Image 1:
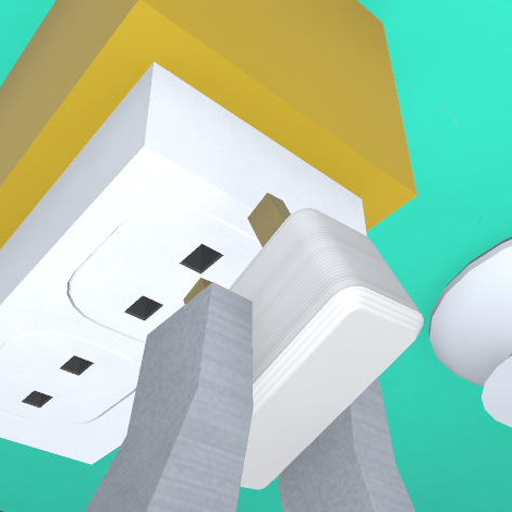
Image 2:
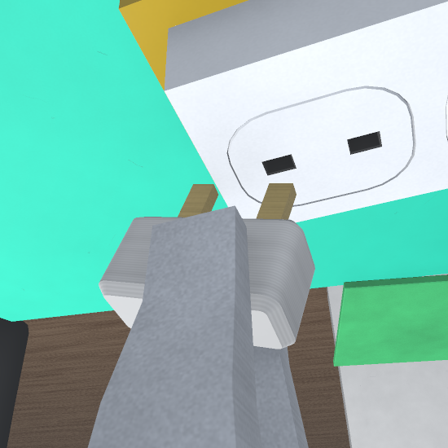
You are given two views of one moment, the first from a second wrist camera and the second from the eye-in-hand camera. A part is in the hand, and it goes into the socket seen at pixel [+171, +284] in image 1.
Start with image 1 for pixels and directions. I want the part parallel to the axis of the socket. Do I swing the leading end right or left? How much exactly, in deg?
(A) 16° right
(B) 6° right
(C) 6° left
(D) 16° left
A

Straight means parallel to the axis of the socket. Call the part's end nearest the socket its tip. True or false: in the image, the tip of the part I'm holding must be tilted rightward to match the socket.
True
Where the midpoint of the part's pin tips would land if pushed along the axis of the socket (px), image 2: (242, 175)
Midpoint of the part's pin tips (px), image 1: (230, 250)
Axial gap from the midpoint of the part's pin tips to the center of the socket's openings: 4.5 mm
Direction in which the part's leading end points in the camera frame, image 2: [0.32, -0.77, 0.55]
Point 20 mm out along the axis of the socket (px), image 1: (165, 362)

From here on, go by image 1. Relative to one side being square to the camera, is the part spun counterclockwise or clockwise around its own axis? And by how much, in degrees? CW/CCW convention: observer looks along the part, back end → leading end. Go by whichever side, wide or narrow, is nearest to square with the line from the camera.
34° counterclockwise

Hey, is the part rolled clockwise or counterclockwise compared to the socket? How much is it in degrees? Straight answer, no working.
0°

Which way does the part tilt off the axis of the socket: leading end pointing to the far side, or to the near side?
Far side

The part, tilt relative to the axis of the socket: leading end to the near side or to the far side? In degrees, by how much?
11° to the far side
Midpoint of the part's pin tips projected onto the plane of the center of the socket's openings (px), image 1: (230, 233)
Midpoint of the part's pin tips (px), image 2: (243, 187)
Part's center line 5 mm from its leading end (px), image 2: (237, 201)
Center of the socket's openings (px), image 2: (321, 154)

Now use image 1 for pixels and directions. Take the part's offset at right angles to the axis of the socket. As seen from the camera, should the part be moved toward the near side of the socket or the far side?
far

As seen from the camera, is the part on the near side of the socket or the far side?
near
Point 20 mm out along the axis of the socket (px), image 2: (331, 215)
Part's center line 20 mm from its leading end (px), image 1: (262, 318)

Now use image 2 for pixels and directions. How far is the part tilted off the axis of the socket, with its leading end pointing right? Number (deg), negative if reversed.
19

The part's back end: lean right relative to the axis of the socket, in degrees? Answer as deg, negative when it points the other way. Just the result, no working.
-19
